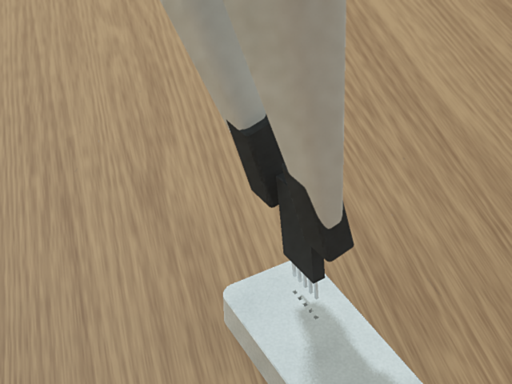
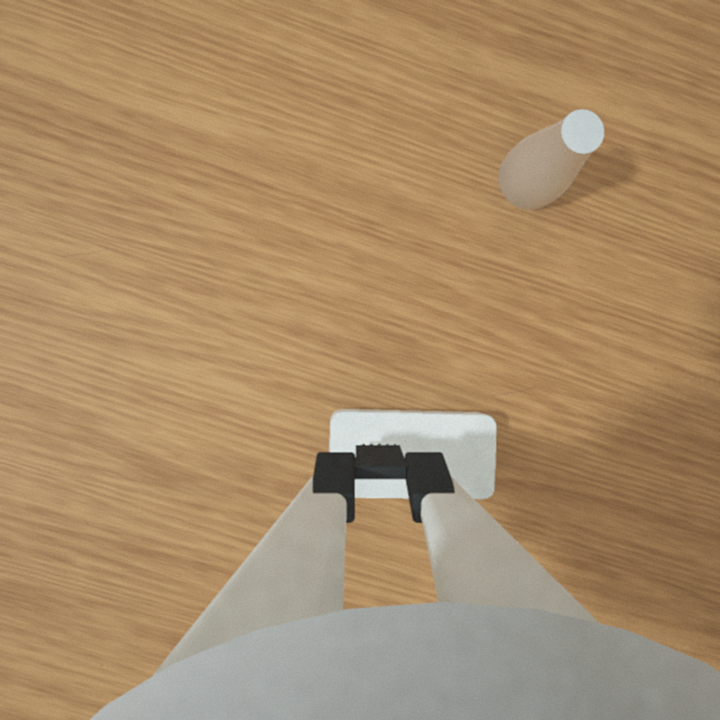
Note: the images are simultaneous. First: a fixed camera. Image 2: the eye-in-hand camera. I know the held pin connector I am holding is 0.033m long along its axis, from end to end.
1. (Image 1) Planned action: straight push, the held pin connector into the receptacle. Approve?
No. Tilt the held pin connector's rear end 5° to the right, pivoting on its leading end. Move the held pin connector 0.0015 m nearer to the camera. Then slide it straight in.
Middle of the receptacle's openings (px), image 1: (305, 304)
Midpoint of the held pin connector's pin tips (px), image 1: (305, 286)
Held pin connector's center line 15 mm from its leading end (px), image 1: (302, 243)
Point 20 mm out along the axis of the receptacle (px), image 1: (308, 248)
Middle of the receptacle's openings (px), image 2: (379, 445)
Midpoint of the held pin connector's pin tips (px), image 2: (376, 445)
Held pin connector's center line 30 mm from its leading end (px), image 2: (380, 469)
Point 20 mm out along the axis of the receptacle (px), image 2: (386, 455)
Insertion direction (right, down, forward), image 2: [-0.07, 0.00, 1.00]
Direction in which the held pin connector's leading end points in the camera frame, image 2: [0.00, -0.07, 1.00]
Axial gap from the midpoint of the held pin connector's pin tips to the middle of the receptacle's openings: 0.0050 m
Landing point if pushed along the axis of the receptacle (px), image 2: (375, 443)
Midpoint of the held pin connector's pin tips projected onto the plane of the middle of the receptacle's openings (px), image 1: (304, 299)
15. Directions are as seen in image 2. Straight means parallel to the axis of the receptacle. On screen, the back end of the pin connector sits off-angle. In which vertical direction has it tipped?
Down
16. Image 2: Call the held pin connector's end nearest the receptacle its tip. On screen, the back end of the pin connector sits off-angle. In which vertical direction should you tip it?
Up
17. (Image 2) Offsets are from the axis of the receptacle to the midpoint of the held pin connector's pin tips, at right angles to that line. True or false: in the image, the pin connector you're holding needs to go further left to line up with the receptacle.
False
